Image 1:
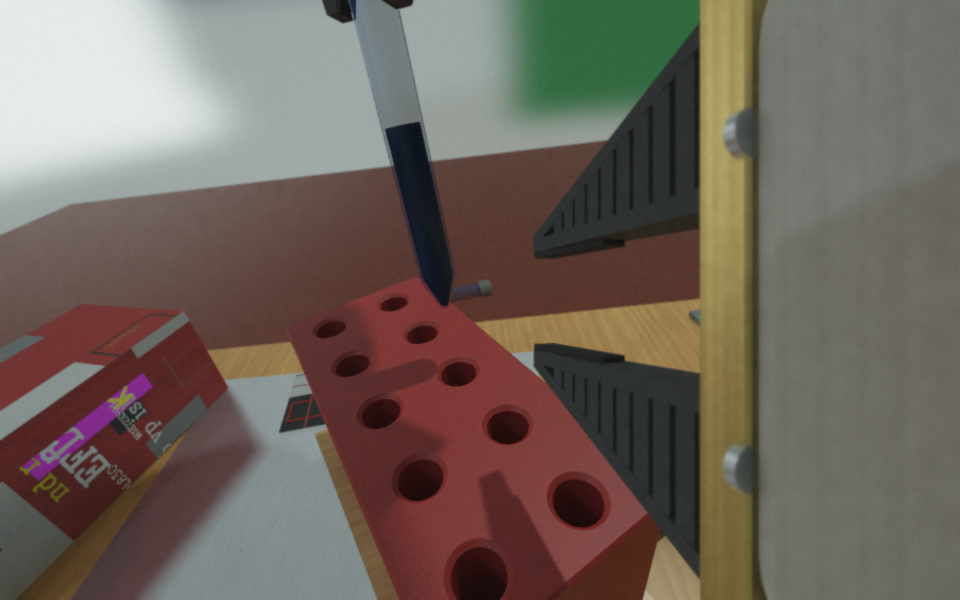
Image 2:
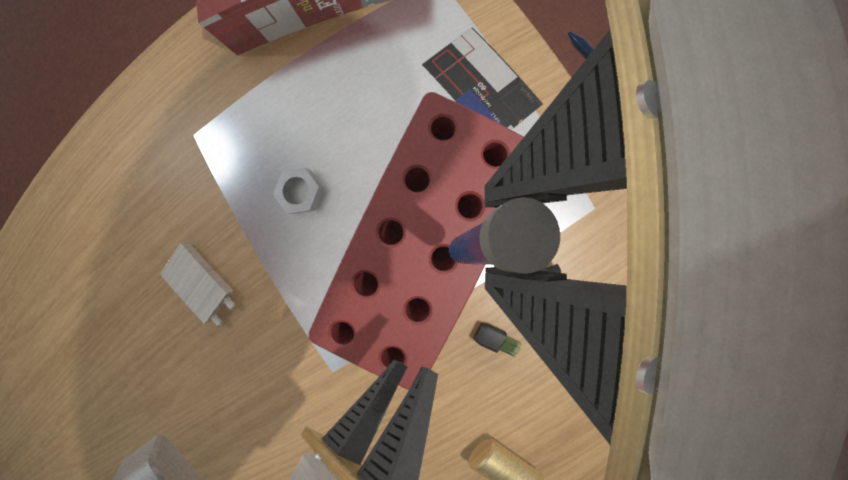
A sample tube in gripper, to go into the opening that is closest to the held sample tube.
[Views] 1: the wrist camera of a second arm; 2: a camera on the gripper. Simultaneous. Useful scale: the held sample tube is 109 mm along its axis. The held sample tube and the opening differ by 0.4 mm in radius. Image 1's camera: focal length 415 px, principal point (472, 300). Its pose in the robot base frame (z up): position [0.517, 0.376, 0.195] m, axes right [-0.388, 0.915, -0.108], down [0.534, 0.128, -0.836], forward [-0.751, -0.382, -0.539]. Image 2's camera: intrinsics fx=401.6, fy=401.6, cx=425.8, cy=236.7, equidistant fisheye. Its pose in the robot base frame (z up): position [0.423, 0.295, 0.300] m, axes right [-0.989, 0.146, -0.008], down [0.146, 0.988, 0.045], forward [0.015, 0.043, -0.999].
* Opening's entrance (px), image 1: (458, 371)
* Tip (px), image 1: (445, 306)
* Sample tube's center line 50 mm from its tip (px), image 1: (411, 161)
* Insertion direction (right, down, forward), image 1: [0.11, 0.84, 0.54]
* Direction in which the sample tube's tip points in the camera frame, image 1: [0.17, 0.87, 0.46]
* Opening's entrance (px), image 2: (443, 259)
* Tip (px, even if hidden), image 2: (460, 250)
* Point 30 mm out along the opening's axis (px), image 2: (446, 265)
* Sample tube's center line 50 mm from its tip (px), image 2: (477, 246)
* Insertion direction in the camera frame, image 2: [0.01, -0.04, 1.00]
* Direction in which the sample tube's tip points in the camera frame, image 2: [-0.03, 0.06, 1.00]
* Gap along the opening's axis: 22.9 mm
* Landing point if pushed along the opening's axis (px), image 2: (456, 246)
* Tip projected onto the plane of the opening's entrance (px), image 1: (453, 355)
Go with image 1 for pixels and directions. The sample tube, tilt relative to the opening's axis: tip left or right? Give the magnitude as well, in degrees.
Right, 3°
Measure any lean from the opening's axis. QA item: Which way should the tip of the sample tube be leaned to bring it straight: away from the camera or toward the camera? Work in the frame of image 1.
The tip should be leaned 6° away from the camera.
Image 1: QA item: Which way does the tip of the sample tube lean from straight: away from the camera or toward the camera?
The tip leans 6° toward the camera.
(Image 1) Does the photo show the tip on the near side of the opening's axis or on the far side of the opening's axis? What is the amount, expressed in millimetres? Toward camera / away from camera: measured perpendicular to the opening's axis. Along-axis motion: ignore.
Far side, 9.2 mm
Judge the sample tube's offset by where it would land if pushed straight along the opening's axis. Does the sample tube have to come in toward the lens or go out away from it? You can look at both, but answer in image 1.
in
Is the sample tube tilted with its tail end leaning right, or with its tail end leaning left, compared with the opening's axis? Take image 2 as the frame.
Right
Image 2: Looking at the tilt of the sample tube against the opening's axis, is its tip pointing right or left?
Left
